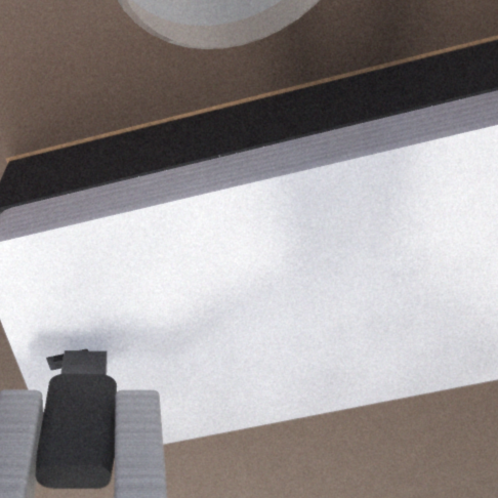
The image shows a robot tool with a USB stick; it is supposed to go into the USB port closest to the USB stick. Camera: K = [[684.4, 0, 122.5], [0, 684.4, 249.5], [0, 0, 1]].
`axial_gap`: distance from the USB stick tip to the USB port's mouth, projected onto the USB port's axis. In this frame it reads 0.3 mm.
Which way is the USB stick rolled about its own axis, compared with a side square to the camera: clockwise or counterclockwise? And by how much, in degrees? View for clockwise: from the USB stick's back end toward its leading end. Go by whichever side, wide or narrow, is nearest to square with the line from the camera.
counterclockwise, 6 degrees
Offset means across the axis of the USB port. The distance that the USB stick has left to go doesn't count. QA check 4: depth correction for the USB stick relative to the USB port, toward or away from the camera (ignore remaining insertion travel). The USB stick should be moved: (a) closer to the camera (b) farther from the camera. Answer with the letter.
b
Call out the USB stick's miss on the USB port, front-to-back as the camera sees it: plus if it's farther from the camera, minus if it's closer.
-1.8 mm
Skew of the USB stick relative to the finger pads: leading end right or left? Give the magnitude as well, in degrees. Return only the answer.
right, 1 degree
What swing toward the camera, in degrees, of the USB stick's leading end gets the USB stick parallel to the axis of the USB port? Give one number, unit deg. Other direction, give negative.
-2
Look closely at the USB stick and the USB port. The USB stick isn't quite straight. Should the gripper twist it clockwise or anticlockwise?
anticlockwise
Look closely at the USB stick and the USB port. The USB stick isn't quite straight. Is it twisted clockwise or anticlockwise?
clockwise
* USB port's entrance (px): (69, 359)
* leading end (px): (85, 356)
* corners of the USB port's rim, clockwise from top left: (45, 357), (87, 348), (92, 362), (50, 370)
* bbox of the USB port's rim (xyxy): [45, 348, 92, 370]
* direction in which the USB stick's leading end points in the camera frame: [0.02, -0.47, 0.88]
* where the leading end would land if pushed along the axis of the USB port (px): (85, 356)
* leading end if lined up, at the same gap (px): (68, 360)
